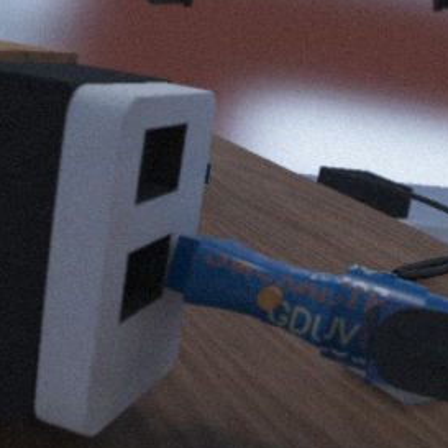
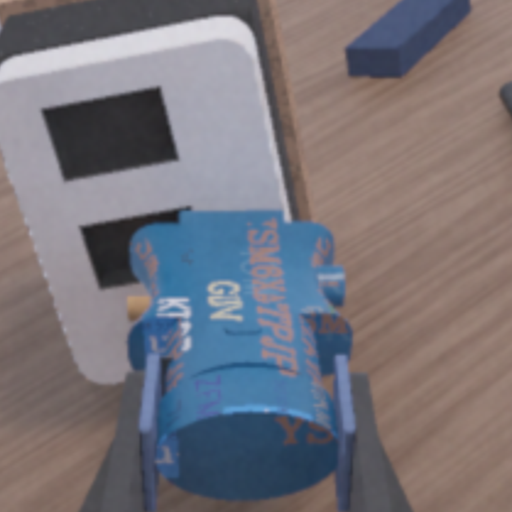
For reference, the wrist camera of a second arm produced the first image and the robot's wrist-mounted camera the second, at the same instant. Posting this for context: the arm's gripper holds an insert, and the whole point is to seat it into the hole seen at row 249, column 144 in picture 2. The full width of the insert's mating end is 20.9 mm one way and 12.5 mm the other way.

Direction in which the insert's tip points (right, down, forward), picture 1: [-0.94, -0.28, 0.21]
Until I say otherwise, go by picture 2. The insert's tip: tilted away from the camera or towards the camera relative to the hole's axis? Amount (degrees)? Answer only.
5° towards
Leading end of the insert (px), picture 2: (231, 235)
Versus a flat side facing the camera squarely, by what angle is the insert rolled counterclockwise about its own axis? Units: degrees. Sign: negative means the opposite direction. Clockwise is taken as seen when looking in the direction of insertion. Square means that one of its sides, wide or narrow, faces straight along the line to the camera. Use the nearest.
-4
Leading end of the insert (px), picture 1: (183, 259)
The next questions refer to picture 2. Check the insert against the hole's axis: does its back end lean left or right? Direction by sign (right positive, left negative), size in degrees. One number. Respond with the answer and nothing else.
4
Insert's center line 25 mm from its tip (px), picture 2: (237, 307)
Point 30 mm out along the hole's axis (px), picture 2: (132, 324)
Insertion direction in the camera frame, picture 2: [-0.02, -0.61, 0.79]
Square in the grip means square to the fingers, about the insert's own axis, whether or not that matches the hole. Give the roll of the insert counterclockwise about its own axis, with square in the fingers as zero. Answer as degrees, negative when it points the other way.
0
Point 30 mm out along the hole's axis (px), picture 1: (279, 310)
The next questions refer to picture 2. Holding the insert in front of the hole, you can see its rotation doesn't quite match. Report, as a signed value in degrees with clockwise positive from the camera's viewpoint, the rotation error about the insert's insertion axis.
+12 degrees
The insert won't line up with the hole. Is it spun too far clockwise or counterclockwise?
It's spun 12° too far clockwise.
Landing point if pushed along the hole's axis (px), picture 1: (177, 258)
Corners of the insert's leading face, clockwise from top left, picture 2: (182, 211), (280, 209), (279, 259), (184, 260)
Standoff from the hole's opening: 1.4 mm
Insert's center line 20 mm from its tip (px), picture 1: (263, 286)
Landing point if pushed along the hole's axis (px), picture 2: (231, 232)
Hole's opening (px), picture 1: (146, 276)
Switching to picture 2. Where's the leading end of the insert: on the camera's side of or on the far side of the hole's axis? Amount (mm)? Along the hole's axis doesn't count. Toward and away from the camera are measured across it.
6.1 mm to the camera's side
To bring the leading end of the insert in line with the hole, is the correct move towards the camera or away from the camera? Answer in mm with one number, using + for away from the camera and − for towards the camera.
6.1
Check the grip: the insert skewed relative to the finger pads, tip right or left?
Left
